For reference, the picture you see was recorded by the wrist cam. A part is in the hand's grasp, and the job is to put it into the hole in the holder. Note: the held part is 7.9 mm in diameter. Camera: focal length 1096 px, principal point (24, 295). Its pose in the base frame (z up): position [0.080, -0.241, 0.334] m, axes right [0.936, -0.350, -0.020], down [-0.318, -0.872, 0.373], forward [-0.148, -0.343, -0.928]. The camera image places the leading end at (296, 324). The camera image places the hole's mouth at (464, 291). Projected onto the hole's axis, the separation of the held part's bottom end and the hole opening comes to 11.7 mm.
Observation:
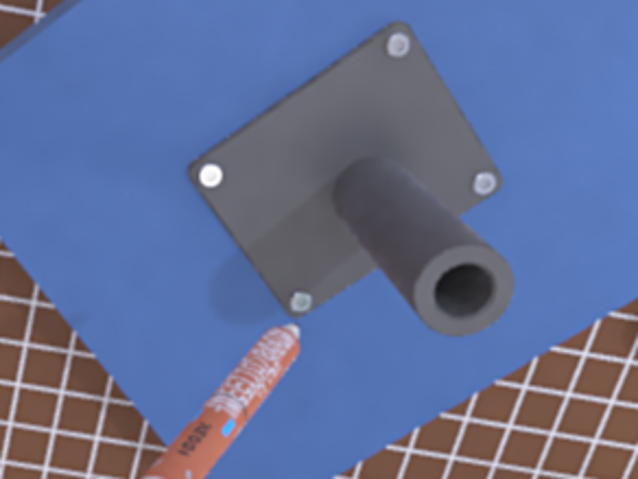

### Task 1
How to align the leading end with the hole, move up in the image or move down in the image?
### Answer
Up

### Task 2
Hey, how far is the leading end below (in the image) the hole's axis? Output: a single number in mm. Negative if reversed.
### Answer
3

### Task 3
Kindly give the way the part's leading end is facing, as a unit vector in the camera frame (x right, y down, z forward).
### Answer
[0.51, -0.37, 0.77]

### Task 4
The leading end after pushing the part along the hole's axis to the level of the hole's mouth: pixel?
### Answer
(285, 303)

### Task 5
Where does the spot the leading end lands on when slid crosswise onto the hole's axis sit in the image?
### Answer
(483, 312)

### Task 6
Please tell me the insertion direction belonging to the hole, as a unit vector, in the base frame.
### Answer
[0.00, 0.00, -1.00]

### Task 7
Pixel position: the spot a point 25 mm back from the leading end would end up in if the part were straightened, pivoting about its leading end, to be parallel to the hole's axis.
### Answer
(324, 376)

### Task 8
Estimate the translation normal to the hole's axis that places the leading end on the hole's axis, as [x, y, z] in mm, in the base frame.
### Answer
[37.7, -10.7, 0.0]

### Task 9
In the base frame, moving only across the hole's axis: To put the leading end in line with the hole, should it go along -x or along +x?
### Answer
+x

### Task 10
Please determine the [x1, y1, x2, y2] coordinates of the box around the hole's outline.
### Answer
[434, 264, 493, 318]

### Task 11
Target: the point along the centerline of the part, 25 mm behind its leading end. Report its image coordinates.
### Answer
(256, 375)

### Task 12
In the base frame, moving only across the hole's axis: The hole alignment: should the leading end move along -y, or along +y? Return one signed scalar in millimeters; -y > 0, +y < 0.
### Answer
11

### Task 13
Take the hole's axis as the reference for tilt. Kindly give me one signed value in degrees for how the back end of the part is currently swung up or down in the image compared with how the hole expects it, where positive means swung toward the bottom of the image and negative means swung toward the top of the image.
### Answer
+3.4°

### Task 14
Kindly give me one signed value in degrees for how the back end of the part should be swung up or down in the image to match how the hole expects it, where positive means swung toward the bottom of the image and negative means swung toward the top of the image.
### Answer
-3.4°

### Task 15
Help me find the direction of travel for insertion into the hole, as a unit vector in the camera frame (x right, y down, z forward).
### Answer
[0.02, -0.37, 0.93]
